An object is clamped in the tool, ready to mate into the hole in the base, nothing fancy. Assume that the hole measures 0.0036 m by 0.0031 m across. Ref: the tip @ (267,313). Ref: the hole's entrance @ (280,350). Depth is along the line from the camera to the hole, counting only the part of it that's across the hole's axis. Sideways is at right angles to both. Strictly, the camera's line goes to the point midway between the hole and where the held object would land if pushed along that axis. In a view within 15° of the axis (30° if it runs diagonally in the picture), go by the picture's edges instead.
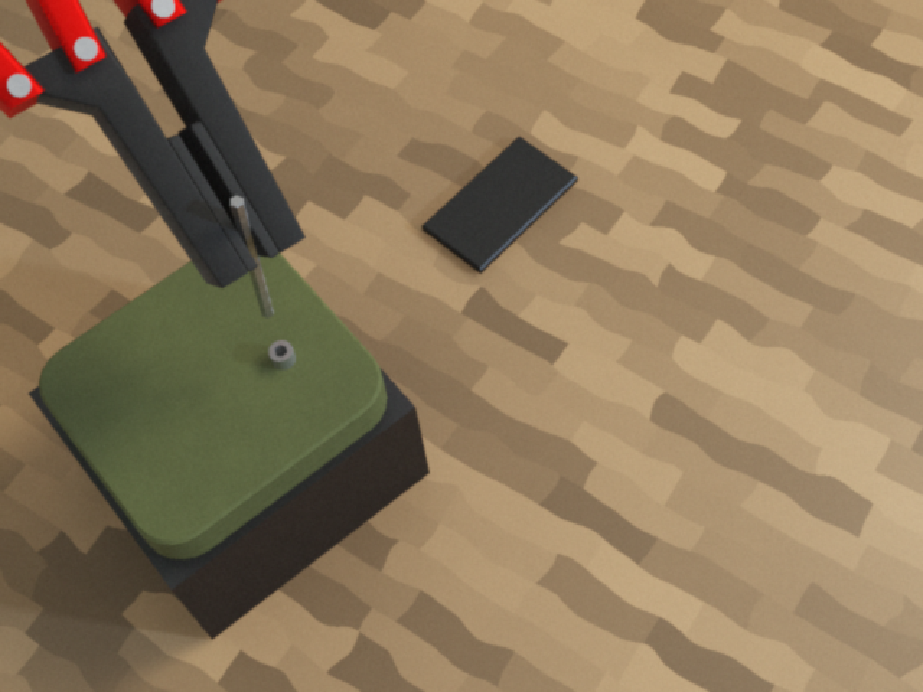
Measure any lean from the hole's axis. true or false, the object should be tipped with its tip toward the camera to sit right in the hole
true
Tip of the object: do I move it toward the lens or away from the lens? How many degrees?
Toward the lens, 4.7°
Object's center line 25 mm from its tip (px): (253,263)
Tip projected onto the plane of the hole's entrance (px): (281,349)
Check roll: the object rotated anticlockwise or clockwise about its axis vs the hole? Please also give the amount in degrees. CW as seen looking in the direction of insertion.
Can't tell exactly from this view: probably between 14.0° clockwise and 18.0° anticlockwise. A closer look or another angle would help.
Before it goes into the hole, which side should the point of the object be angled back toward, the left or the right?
It should be angled back toward the right.
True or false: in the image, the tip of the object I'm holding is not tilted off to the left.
False
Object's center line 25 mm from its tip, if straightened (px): (246,258)
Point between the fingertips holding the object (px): (254,261)
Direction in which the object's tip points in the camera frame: [-0.01, 0.42, 0.91]
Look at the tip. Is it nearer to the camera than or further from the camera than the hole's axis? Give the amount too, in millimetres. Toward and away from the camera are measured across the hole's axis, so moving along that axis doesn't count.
0.3 mm further
